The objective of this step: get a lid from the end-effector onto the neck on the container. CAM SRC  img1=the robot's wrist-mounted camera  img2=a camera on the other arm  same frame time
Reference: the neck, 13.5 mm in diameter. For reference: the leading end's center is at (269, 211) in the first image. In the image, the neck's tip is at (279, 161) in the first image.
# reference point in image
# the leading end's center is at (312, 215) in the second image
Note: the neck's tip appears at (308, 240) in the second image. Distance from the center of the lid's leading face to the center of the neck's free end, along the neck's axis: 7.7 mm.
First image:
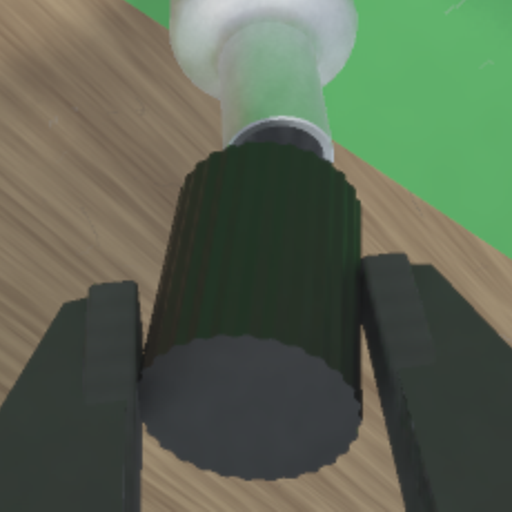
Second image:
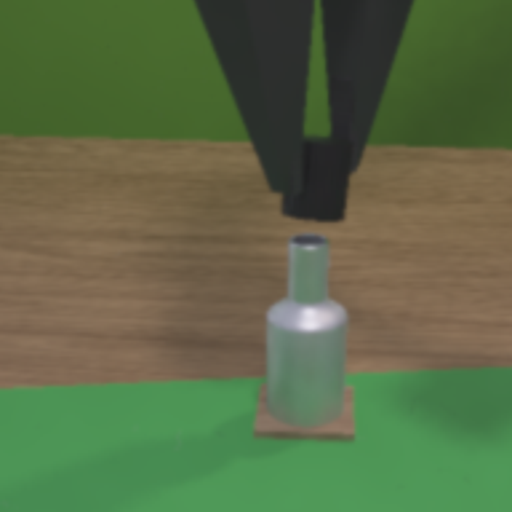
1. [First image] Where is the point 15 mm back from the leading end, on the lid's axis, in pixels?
(256, 327)

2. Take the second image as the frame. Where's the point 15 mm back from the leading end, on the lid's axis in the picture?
(317, 168)

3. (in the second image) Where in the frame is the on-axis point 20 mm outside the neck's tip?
(310, 178)

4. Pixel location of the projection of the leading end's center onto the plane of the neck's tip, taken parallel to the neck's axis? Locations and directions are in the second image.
(312, 238)

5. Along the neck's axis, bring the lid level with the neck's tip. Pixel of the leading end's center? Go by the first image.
(265, 162)

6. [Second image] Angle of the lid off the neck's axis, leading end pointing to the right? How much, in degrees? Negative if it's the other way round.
-5

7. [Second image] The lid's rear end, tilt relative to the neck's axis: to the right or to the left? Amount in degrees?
right, 5°

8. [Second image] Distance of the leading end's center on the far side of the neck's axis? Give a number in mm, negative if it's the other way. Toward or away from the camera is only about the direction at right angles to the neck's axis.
1.3

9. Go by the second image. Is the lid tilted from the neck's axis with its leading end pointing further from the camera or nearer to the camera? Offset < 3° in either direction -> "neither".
nearer

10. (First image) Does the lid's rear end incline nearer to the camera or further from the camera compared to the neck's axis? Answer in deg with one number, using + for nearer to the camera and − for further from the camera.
0
